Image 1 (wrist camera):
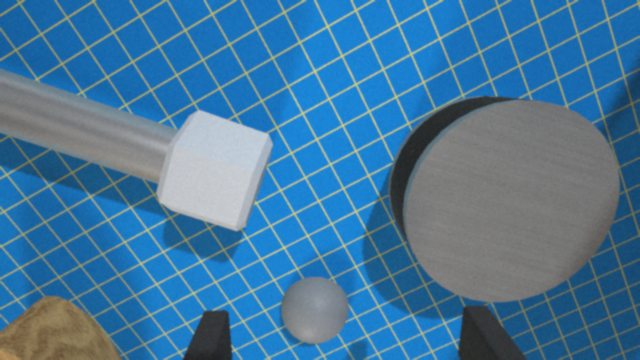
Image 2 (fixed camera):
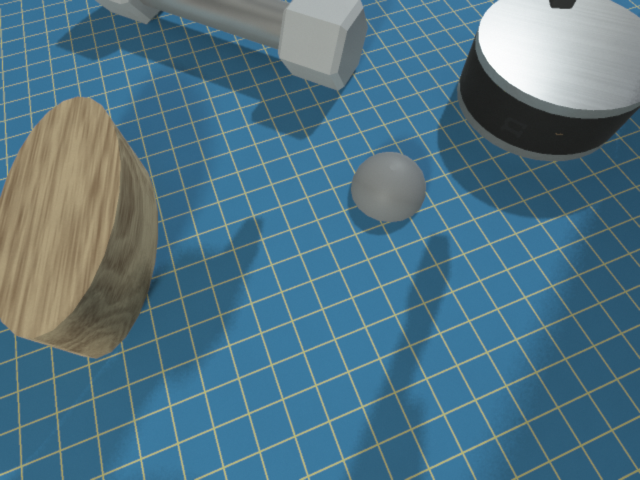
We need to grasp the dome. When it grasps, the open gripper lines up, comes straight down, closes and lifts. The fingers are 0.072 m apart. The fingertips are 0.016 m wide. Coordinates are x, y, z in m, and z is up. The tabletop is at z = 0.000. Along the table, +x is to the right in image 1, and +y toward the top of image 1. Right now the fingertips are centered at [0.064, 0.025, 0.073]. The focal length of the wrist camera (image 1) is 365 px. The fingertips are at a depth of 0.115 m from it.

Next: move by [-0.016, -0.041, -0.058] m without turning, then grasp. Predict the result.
It slips out of the fingers as they lift.

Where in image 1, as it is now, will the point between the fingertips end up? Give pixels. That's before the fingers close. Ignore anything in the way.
[301, 324]

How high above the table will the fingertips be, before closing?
0.015 m

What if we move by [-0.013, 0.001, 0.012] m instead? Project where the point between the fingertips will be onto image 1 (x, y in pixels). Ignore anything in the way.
[304, 357]

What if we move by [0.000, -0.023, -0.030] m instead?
[338, 332]

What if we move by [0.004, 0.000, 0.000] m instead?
[358, 332]

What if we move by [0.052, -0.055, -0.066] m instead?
[429, 333]

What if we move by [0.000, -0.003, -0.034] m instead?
[338, 283]
